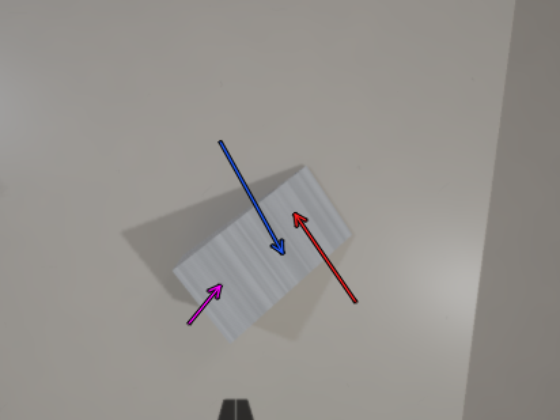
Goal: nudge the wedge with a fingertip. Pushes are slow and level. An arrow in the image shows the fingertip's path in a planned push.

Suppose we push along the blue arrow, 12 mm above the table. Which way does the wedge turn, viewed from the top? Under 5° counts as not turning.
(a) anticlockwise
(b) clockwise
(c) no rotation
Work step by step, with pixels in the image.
The push goes from [220, 142] to [282, 252].
In the image, it goes mostly down.
The center of mass is at [249, 261].
The push's line passes right of the center of mass.
Pushing down, right of the center of mass, turns it clockwise.
Answer: b
